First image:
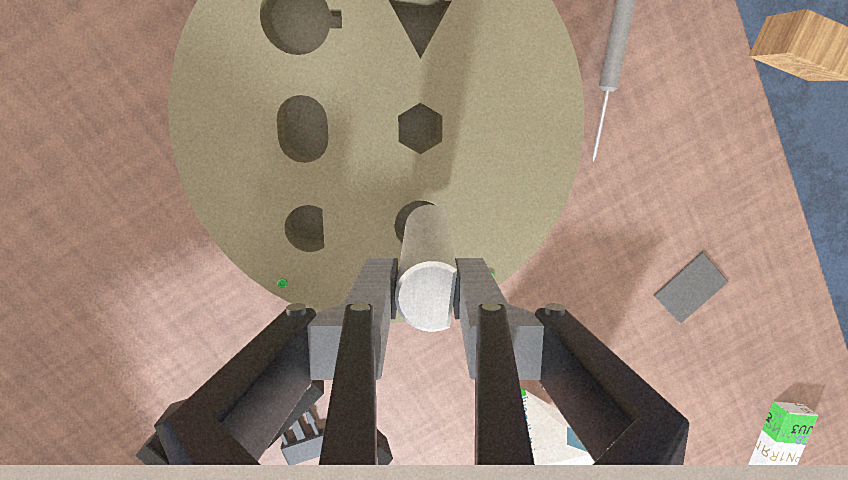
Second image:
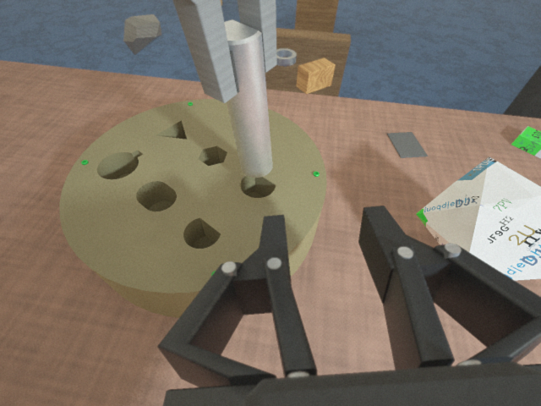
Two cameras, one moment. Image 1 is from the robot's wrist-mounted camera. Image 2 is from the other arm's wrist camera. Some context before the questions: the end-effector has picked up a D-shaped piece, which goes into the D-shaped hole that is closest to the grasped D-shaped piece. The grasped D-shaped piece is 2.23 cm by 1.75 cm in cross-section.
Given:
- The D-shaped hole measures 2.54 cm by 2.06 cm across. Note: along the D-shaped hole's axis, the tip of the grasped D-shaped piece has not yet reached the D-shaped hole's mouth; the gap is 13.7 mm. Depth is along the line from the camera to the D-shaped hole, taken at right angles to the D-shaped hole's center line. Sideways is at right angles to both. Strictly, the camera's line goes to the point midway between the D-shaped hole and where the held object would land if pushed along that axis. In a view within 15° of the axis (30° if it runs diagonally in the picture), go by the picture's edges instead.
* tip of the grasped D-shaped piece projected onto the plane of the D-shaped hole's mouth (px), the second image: [257, 180]
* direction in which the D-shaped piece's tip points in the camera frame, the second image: [0.06, 0.57, 0.82]
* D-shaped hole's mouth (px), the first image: [420, 226]
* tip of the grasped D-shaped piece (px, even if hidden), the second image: [257, 166]
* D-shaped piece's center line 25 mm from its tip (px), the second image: [253, 139]
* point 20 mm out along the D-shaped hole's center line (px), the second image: [257, 163]

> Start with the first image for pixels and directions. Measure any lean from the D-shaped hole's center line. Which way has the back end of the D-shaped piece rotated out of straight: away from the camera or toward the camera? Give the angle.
Toward the camera, 3°

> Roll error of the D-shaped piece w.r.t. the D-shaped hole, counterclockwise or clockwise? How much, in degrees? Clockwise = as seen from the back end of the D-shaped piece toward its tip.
clockwise, 6 deg

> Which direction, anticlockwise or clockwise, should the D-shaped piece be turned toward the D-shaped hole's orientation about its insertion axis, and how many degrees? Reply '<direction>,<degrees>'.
anticlockwise,6
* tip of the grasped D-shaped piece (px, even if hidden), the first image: [429, 227]
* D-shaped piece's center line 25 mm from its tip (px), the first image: [429, 241]

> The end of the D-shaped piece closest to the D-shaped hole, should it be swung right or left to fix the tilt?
It should be swung left.

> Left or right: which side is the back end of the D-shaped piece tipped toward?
Left
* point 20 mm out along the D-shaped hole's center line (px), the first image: [424, 237]
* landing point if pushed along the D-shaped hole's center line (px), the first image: [426, 220]

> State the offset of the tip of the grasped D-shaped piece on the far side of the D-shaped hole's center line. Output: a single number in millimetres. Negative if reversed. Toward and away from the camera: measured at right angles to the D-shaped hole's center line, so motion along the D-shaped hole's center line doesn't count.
-1.6
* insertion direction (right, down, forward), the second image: [-0.02, 0.62, 0.78]
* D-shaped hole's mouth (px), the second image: [257, 184]
